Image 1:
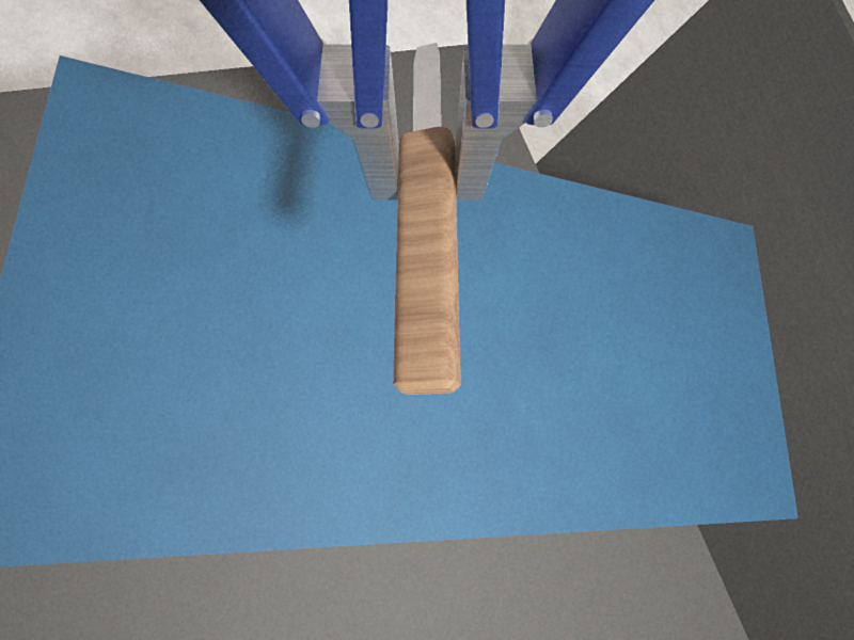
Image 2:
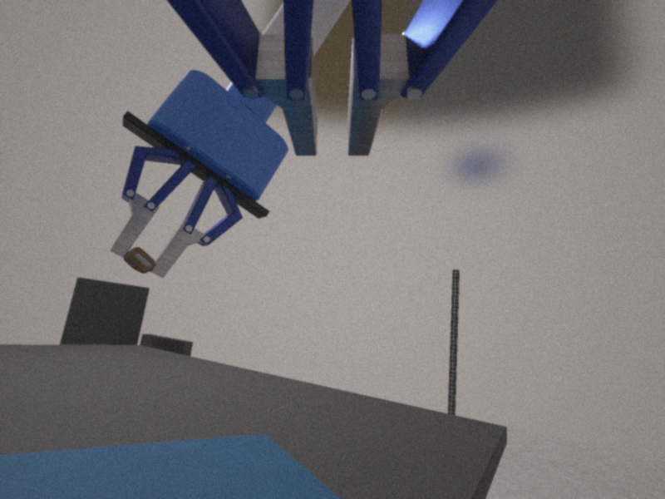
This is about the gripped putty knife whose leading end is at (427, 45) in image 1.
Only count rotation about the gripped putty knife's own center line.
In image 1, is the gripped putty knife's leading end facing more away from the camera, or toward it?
Away
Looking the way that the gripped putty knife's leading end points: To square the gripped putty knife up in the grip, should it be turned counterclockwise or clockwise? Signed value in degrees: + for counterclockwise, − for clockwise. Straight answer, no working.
-15
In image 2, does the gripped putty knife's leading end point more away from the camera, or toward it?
Toward
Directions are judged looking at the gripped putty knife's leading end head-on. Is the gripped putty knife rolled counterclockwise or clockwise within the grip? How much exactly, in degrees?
15 degrees clockwise
